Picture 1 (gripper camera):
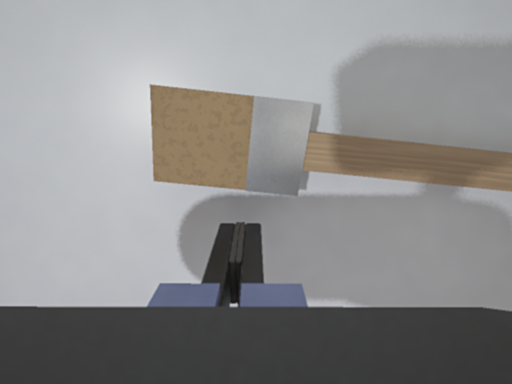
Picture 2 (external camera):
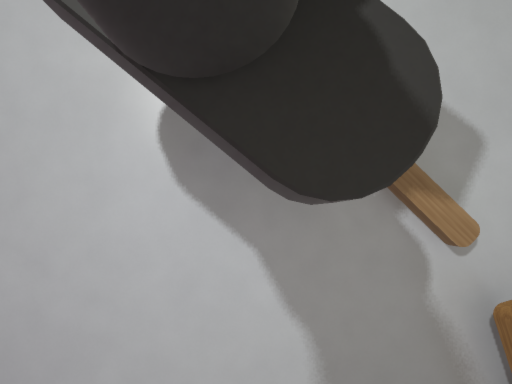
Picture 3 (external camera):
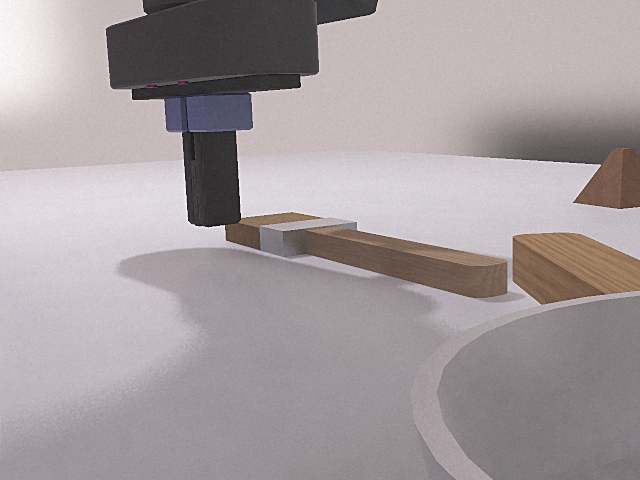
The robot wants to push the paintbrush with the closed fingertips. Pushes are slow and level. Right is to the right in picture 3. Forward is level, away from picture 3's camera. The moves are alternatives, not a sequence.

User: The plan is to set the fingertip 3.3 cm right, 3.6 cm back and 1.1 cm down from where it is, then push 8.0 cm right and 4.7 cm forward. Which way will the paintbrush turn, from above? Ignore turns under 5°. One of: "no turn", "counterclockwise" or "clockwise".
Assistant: counterclockwise

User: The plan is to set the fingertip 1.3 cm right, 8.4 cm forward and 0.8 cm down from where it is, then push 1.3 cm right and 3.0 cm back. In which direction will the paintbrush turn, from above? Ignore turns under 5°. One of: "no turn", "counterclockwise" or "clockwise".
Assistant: no turn

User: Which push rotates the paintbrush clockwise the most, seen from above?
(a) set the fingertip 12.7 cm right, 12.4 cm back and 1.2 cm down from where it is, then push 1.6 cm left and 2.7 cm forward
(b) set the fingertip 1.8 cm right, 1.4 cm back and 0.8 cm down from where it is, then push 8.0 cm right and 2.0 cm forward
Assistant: (b)

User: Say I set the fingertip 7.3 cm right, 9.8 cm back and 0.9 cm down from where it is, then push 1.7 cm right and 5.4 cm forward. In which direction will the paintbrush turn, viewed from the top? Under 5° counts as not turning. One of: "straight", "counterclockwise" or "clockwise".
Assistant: counterclockwise

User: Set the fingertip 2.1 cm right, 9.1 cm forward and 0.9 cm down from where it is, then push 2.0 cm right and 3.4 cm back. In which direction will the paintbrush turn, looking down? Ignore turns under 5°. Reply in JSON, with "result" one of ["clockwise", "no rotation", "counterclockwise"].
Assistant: {"result": "no rotation"}
